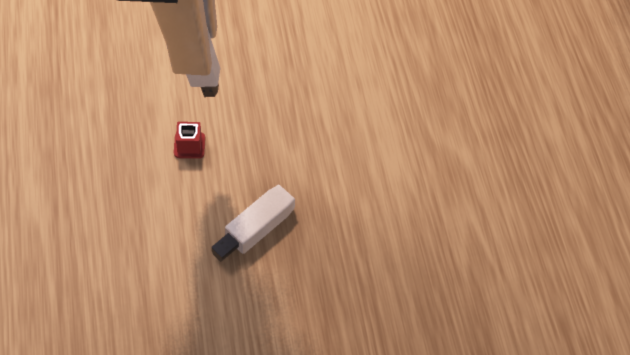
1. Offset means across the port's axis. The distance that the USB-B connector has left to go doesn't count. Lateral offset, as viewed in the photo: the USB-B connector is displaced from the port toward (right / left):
Right
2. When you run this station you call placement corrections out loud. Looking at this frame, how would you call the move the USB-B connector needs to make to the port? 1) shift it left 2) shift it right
1
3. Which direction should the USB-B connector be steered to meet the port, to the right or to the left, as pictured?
It should be steered to the left.
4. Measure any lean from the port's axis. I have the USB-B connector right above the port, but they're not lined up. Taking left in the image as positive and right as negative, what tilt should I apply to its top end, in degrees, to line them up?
-10°
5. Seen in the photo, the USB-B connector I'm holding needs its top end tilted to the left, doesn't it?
No
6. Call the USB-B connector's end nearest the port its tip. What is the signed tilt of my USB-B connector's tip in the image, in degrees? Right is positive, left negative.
10°
